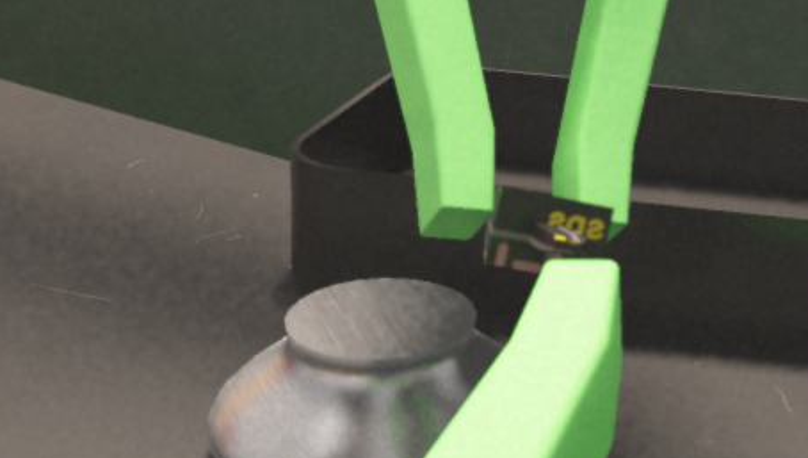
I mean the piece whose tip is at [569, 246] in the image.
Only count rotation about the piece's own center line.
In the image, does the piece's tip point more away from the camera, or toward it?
Toward

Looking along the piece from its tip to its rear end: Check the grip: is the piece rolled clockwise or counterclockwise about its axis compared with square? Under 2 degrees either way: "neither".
Clockwise

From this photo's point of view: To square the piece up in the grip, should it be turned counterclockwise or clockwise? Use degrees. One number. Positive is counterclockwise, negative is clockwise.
5
